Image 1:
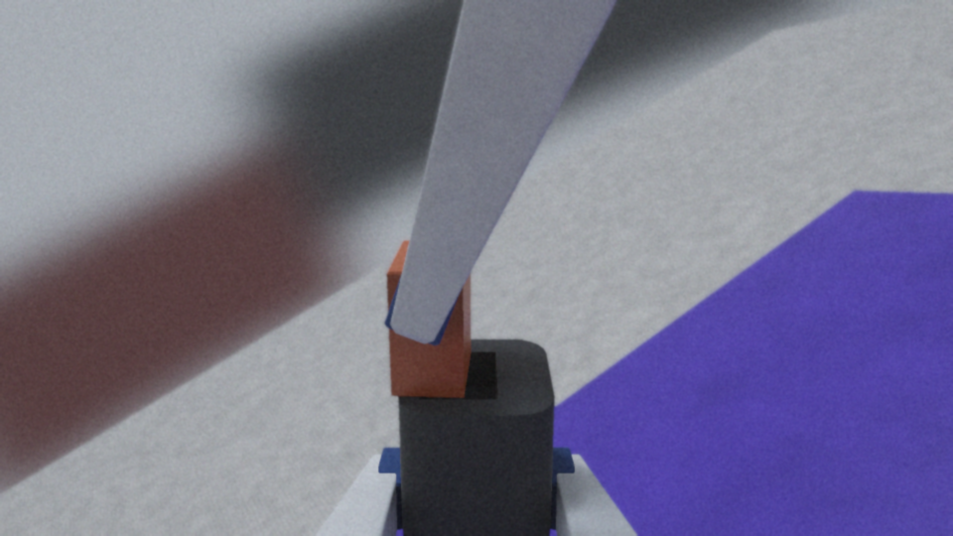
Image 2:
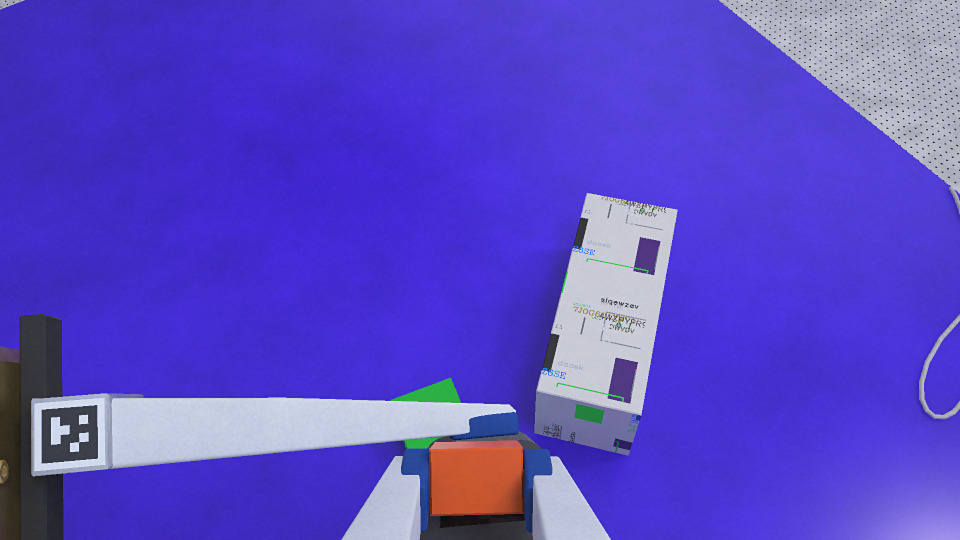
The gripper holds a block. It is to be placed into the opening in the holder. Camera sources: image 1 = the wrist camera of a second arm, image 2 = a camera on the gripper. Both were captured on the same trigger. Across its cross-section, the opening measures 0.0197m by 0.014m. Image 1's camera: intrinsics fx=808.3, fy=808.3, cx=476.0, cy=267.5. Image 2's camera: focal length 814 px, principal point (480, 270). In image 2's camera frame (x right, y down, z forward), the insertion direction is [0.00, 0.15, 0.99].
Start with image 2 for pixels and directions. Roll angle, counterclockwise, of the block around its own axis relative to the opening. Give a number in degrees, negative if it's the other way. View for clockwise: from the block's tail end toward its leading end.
-3
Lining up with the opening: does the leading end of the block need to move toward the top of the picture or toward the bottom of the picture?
Down
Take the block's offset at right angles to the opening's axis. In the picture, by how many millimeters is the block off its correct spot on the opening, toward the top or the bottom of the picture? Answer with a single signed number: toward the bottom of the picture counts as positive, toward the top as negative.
-5 mm
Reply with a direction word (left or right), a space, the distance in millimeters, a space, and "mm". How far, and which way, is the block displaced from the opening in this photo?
left 1 mm
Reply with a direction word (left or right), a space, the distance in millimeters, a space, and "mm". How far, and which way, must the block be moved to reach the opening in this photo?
right 1 mm
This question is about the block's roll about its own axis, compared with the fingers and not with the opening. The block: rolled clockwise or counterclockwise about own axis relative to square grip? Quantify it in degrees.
Counterclockwise, 2 deg
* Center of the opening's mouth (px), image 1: (459, 374)
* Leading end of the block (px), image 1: (433, 374)
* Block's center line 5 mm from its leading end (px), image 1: (432, 350)
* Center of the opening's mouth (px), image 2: (480, 492)
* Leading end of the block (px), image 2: (476, 470)
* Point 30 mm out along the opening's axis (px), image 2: (481, 511)
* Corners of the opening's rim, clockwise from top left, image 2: (434, 464), (521, 456), (526, 520), (439, 528)
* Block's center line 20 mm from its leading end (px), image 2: (476, 479)
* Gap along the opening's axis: 0 mm
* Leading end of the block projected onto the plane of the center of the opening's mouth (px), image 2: (476, 470)
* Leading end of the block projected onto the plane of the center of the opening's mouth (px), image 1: (433, 375)
